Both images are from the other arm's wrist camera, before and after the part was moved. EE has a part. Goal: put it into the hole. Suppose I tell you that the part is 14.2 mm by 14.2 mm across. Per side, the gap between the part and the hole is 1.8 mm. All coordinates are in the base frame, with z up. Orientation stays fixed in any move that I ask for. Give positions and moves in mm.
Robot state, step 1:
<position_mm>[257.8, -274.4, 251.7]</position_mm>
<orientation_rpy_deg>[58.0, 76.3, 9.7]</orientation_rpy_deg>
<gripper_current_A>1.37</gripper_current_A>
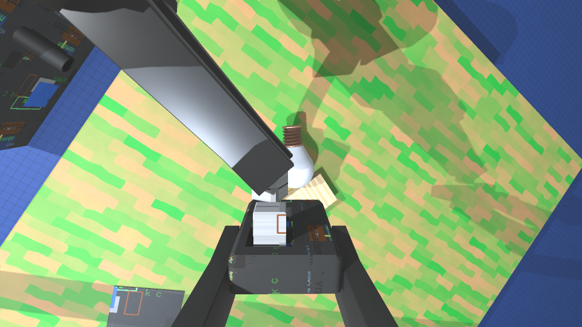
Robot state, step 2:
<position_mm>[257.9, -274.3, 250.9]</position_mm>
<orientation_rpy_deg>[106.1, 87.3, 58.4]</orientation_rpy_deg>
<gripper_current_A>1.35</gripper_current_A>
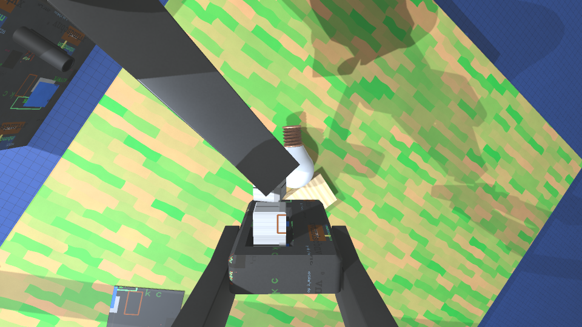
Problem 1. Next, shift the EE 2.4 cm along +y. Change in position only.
[0.0, 24.0, 0.0]
